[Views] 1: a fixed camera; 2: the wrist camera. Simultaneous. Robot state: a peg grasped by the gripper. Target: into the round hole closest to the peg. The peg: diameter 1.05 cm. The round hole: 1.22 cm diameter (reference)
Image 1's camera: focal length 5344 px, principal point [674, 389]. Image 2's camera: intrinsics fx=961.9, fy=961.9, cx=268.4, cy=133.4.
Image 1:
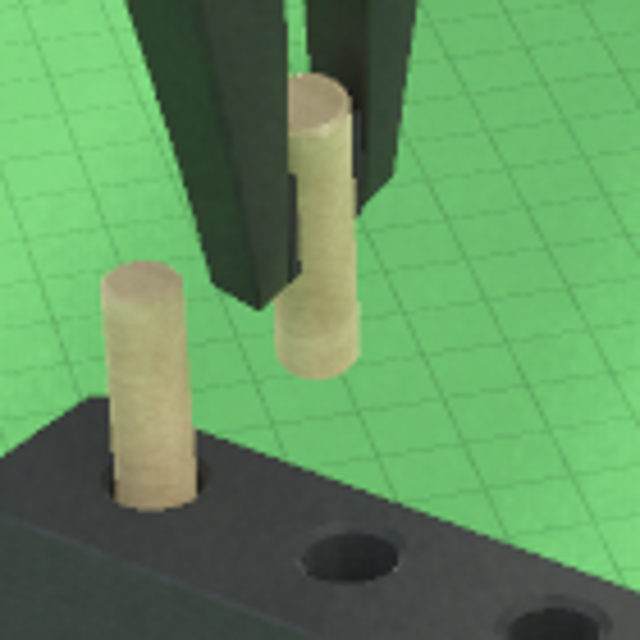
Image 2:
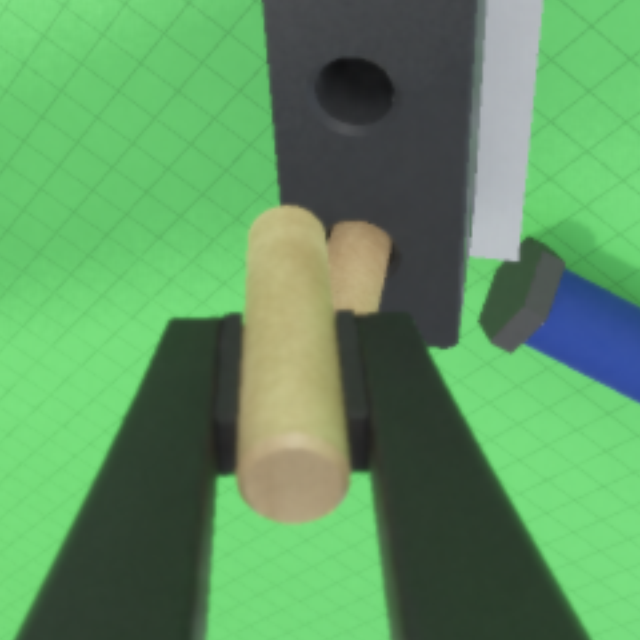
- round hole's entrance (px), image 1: [350, 551]
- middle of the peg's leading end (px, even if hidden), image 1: [317, 351]
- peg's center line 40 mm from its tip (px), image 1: [307, 138]
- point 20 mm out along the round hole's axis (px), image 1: [343, 417]
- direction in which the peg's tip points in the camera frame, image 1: [-0.02, 0.63, 0.77]
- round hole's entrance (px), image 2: [352, 96]
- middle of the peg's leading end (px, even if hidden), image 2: [286, 237]
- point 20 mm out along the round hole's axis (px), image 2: [326, 176]
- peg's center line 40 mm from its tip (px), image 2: [292, 437]
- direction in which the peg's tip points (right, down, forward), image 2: [0.00, -0.38, 0.92]
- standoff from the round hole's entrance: 2.47 cm
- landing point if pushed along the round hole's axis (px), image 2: [322, 134]
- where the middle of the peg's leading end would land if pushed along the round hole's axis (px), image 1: [326, 516]
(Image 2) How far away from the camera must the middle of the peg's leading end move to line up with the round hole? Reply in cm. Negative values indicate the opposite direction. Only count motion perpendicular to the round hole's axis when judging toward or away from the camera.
-0.85
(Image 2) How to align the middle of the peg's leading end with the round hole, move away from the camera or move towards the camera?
towards
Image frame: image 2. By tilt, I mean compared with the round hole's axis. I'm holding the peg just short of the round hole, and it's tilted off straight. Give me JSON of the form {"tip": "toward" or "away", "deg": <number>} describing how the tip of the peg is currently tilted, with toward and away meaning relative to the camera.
{"tip": "away", "deg": 16}
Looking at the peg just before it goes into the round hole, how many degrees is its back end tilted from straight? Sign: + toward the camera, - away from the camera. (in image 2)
+16°
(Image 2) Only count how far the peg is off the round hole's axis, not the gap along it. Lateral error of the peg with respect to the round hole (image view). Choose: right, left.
Left
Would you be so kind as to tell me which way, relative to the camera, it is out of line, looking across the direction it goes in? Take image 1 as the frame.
Away from the camera
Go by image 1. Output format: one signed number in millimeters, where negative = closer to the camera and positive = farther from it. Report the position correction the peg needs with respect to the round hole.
-8.5
